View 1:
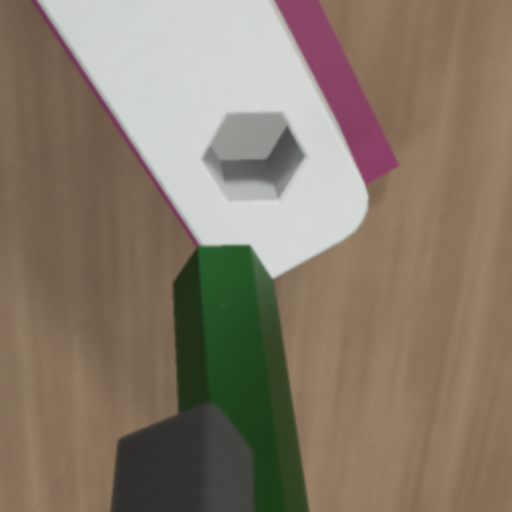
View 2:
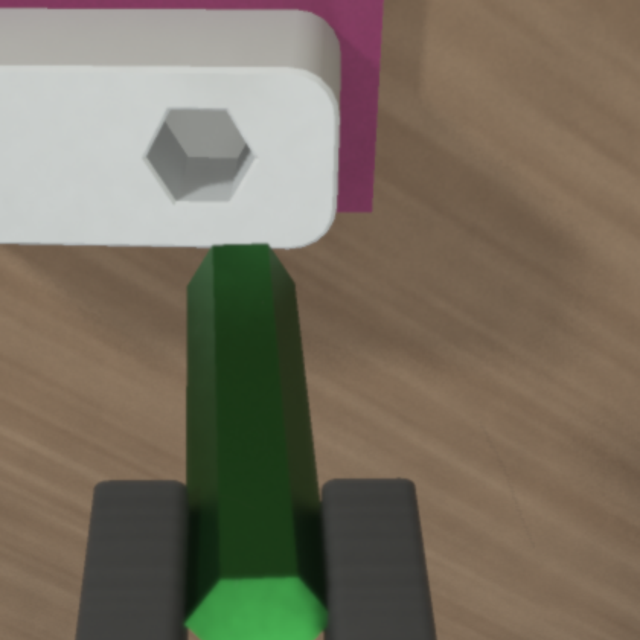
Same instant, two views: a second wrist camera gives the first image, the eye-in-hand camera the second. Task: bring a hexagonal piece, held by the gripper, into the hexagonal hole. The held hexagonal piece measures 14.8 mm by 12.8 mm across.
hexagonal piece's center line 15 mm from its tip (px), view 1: [230, 349]
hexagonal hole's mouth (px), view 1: [254, 159]
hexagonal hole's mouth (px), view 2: [200, 158]
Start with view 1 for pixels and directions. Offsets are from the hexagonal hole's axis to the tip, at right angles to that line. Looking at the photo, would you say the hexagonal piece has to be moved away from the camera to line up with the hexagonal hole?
No
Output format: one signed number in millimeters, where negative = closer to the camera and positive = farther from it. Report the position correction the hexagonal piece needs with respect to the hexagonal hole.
-10.0
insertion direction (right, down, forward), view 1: [-0.09, -0.64, 0.76]
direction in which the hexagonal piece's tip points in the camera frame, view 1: [-0.07, -0.74, 0.67]
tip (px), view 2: [241, 284]
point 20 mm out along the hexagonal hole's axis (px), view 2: [184, 221]
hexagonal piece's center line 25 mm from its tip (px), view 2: [247, 401]
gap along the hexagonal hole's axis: 16.5 mm
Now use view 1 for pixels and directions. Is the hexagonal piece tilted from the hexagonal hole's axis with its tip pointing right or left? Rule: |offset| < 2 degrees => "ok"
right
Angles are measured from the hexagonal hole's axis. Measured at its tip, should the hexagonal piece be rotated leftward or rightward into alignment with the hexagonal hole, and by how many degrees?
Leftward, 3°
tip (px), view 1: [223, 282]
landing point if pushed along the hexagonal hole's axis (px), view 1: [215, 230]
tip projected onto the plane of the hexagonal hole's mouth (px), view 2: [249, 229]
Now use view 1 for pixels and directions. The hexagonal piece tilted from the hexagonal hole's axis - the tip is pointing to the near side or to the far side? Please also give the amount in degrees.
7 degrees to the near side
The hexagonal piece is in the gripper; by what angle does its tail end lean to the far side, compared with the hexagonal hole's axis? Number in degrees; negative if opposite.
+7
